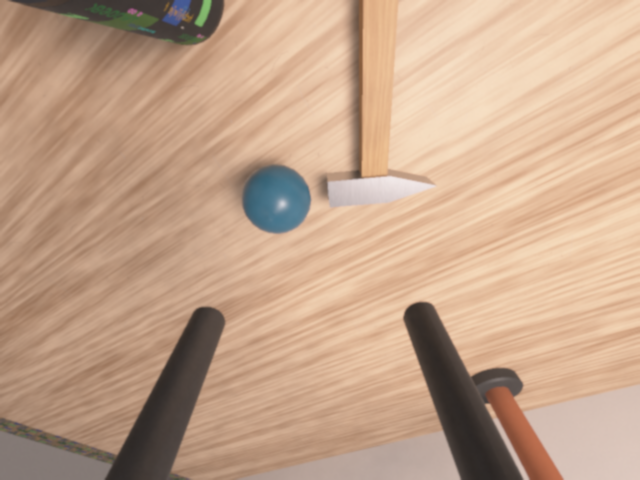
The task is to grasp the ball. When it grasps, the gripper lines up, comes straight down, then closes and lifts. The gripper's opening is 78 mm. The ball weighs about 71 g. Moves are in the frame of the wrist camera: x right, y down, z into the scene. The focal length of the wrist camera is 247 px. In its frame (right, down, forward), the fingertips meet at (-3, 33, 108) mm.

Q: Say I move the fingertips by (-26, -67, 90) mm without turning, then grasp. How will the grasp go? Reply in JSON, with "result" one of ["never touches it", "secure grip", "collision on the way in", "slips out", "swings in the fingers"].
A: {"result": "slips out"}
